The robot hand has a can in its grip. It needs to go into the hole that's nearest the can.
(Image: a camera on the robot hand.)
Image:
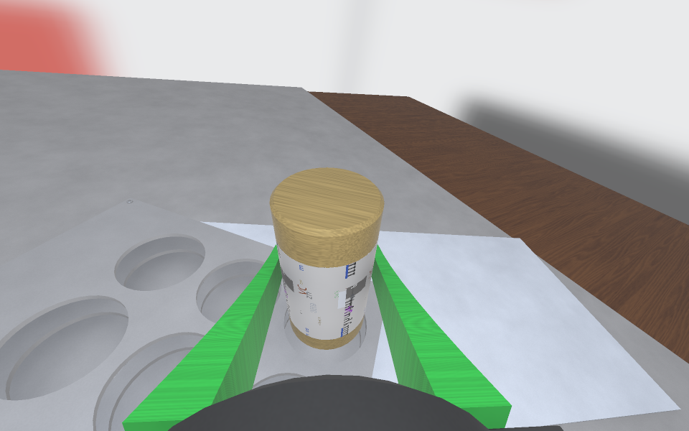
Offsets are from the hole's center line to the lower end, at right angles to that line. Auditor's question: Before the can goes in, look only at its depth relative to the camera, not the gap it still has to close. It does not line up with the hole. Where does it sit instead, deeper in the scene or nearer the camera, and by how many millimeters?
Deeper in the scene, 4 mm
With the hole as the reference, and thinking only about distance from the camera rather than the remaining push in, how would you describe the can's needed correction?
Closer to the camera
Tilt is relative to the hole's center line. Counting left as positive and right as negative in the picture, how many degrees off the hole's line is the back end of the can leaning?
7°
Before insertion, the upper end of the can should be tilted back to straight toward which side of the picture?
Right
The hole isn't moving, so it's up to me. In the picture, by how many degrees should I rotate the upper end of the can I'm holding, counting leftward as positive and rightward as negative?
-7°
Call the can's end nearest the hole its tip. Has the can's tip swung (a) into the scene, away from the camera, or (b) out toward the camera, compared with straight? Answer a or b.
a
